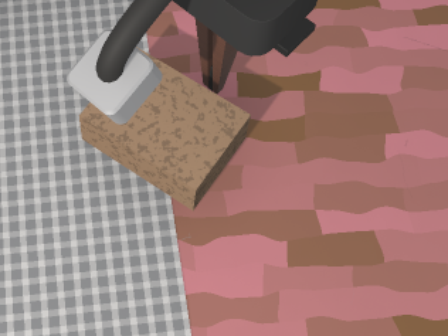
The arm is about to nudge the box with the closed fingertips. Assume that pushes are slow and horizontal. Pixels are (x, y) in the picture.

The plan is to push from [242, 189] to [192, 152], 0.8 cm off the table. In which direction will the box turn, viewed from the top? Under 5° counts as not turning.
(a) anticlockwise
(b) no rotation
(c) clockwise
b
